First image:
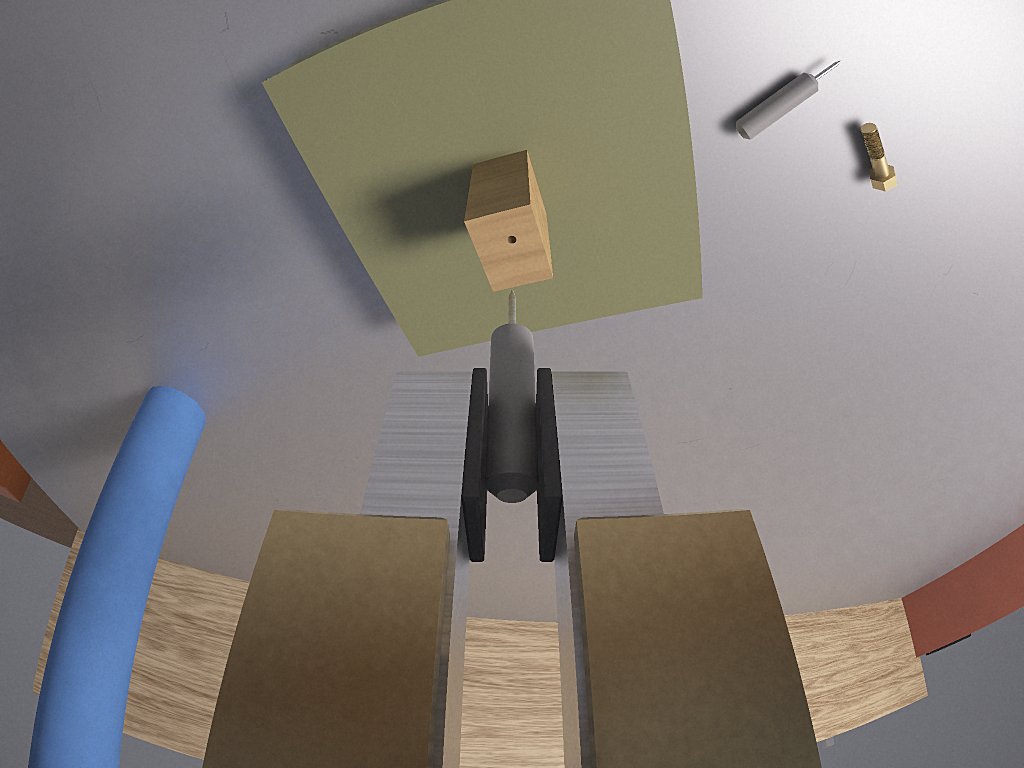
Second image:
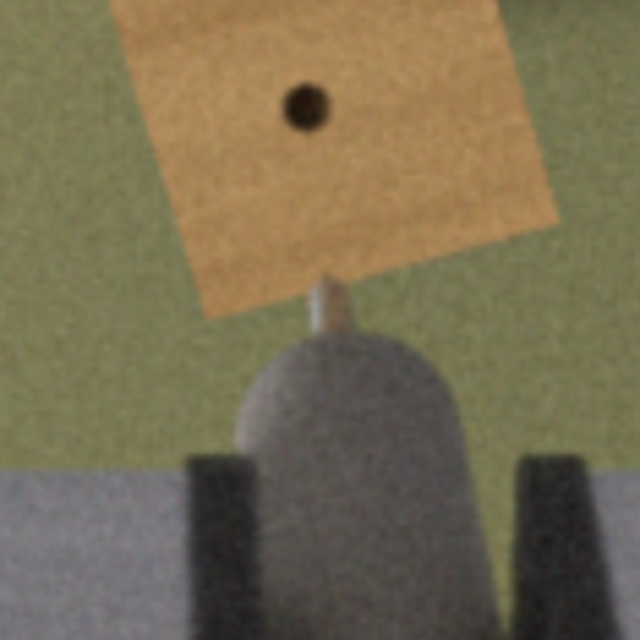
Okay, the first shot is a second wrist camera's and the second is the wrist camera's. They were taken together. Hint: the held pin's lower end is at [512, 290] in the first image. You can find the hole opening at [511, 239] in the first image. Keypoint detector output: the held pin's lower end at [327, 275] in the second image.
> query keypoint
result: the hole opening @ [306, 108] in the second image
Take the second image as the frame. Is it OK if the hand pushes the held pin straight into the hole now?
Yes. It's lined up and straight, so guide it straight in.

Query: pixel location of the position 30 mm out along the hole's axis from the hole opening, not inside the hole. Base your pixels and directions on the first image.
[511, 309]

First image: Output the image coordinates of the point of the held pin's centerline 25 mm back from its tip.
[512, 365]

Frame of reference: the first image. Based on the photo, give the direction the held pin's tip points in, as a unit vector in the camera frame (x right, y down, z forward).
[0.00, -0.75, 0.66]

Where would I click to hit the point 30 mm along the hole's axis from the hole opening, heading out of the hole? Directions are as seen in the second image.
[339, 348]

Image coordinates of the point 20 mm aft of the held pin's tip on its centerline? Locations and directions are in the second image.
[353, 469]

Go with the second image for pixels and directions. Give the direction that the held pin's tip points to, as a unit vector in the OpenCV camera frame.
[0.00, -0.18, 0.98]

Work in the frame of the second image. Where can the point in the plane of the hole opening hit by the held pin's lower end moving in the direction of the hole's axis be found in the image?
[304, 103]

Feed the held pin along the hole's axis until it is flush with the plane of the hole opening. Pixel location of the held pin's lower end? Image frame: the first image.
[512, 240]

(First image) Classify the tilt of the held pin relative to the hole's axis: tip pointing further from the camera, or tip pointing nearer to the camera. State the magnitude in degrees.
0°

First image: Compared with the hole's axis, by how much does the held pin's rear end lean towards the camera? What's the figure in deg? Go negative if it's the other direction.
0
